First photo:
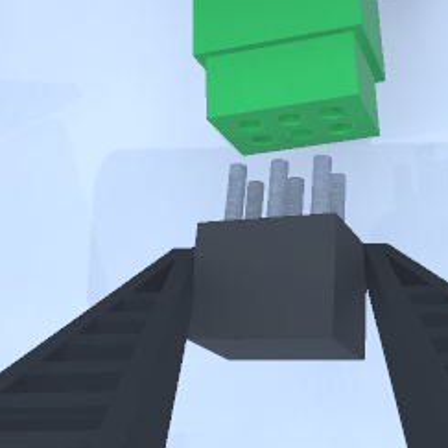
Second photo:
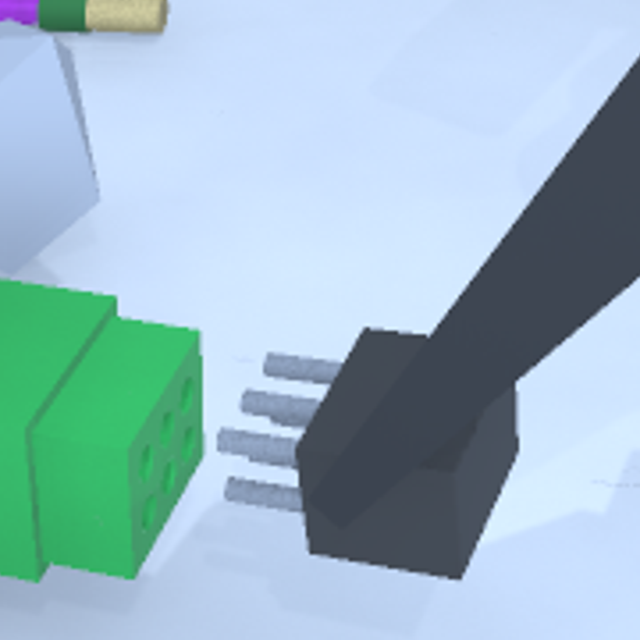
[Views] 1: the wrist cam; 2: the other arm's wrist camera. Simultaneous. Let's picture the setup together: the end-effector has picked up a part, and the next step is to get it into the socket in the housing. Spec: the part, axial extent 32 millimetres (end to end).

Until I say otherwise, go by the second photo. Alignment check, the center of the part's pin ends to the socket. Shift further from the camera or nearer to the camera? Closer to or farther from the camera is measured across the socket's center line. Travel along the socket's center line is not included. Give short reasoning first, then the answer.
The second photo: tip at (248, 426), socket at (168, 453)
The first photo: tip at (288, 171), socket at (295, 127)
Let g be the gap along the axis, d the offset away from the second photo's camera, and s the offset downward in the second photo
s ≈ -5.3 mm
In the second photo it looks 9.6 mm out along the axis: 0.96 g + 0.28 d = 9.6
In the first photo it looks -1.8 mm across the axis (right is positive): 0.93 d - 0.38 s = -1.8
Solving: g = 11.2 mm, d = -4.1 mm
Answer: Further
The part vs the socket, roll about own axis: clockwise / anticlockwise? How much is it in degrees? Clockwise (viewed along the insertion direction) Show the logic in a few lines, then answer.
Across its tip, its midline runs from (244, 394) to (253, 456)
Matched to the socket, that would run from (245, 392) to (252, 458)
So it's rolled about 5° anticlockwise
Answer: Anticlockwise, 5 deg
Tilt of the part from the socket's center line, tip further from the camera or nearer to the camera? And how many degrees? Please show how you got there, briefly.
If it were straight, the part would be seen about 76° from end-on
It's seen about 69° from end-on
Its tail end leans 76 - 69 = 7° nearer to the camera, so its tip points further from the camera
Answer: Further, 7 deg
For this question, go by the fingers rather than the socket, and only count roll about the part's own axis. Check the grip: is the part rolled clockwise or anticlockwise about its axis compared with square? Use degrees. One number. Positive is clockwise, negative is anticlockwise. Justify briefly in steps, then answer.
Across its tip, its midline runs from (244, 394) to (253, 456)
Square in the fingers, that would run from (249, 388) to (248, 463)
So it's rolled about 21° anticlockwise
Answer: -21
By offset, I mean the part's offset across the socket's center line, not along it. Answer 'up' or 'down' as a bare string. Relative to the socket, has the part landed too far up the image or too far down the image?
up
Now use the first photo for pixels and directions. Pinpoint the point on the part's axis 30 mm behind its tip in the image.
(276, 340)
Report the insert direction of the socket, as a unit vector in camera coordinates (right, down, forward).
[-0.03, -0.91, 0.41]
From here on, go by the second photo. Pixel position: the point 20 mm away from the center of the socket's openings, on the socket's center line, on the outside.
(314, 479)
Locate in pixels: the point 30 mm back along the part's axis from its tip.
(476, 460)
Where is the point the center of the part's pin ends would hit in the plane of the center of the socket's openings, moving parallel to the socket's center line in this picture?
(166, 411)
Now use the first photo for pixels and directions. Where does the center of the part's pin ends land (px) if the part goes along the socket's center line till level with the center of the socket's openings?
(285, 114)
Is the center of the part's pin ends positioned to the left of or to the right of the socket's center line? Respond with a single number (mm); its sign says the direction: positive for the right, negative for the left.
-1.9
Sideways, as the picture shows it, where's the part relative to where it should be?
Too far left
